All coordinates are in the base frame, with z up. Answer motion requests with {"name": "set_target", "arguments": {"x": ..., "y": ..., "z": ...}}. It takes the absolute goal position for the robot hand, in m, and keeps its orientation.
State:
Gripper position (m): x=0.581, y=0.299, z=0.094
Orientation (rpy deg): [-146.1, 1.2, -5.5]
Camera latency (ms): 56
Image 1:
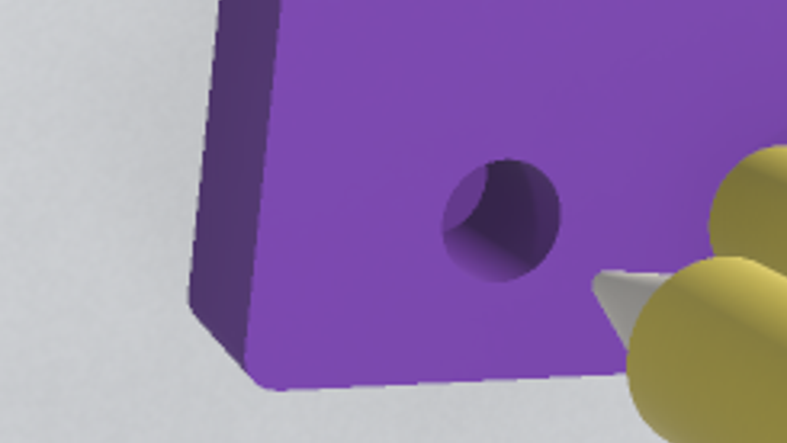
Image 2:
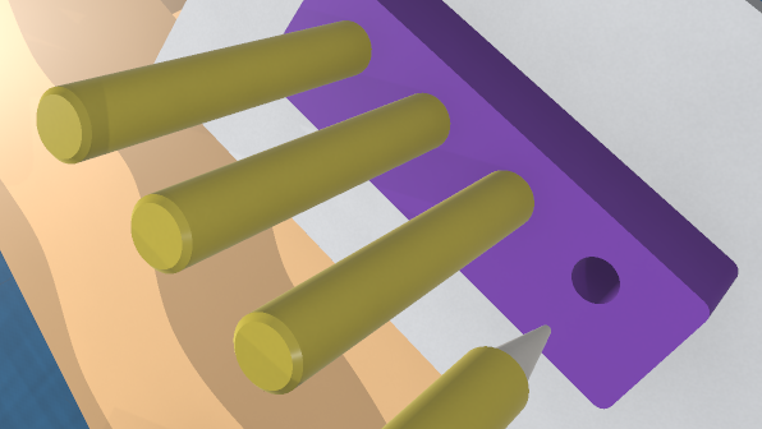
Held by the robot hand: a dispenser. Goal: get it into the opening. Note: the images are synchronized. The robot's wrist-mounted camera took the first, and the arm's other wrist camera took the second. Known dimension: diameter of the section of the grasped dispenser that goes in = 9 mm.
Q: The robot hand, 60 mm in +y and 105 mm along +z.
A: {"name": "set_target", "arguments": {"x": 0.581, "y": 0.359, "z": 0.199}}
